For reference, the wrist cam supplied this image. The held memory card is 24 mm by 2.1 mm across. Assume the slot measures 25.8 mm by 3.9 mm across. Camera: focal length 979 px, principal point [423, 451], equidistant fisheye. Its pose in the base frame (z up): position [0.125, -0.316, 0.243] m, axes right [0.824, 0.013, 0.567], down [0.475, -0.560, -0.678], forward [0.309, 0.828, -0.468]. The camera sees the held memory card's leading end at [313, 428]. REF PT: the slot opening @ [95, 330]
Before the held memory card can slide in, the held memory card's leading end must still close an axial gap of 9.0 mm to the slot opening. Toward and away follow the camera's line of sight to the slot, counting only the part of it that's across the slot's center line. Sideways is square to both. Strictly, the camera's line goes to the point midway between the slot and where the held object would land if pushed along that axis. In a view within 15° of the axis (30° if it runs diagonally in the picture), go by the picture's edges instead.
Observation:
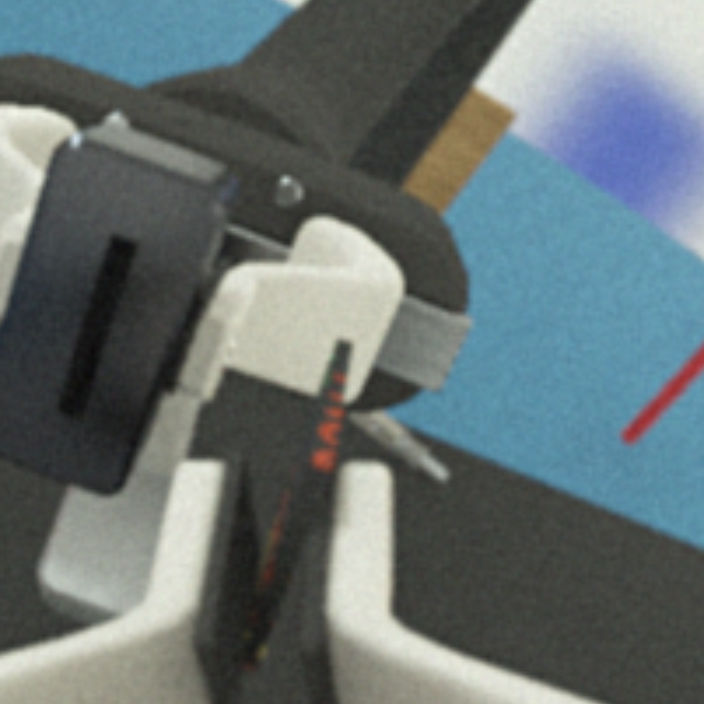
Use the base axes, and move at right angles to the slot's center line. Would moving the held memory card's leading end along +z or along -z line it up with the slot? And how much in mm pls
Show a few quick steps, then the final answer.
Move right ≈ -29.8 mm, along [0.99, -0.03, 0.10]
Move farther from the camera ≈ 4.4 mm, along [0.09, -0.18, -0.98]
z: -29.8 × 0.1 + 4.4 × -0.98 = -7.3 mm
Answer: 7.3 mm -z
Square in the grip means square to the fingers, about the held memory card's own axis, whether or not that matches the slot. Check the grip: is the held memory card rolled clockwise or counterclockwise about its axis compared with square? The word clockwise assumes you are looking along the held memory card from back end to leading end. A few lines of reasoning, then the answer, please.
Across its leading end, its midline runs from [305, 425] to [321, 430]
Square in the fingers, that would run from [304, 427] to [322, 428]
So it's rolled about 20° clockwise
Answer: Clockwise
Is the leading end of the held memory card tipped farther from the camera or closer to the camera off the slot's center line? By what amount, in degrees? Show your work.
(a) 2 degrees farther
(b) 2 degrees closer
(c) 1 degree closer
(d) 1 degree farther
Leading end at [313, 428]
30 mm back along its center line: [282, 562]
If it were straight, that would be at [296, 554]
The difference has a component of 12.6 px farther from the camera
At about 9.41 px/mm, that's 12.6 / 9.41 = 1.3 mm
Its back end leans asin(1.3 / 30) = 2° that way, so its leading end points closer to the camera
Answer: b
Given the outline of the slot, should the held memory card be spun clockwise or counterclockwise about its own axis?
Clockwise
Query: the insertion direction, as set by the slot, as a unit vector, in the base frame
[0.05, 0.98, -0.17]
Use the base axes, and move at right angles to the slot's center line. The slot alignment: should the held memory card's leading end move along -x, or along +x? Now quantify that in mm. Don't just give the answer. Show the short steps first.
Move right ≈ -29.8 mm, along [0.99, -0.03, 0.10]
Move farther from the camera ≈ 4.4 mm, along [0.09, -0.18, -0.98]
x: -29.8 × 0.99 + 4.4 × 0.09 = -29.1 mm
Answer: 29.1 mm -x
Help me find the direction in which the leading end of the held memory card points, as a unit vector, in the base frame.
[0.07, 0.99, -0.13]
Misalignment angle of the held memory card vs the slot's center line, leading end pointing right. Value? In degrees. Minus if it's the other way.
+1
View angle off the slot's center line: 23 degrees
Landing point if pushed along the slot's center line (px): [317, 400]
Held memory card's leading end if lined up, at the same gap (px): [75, 352]
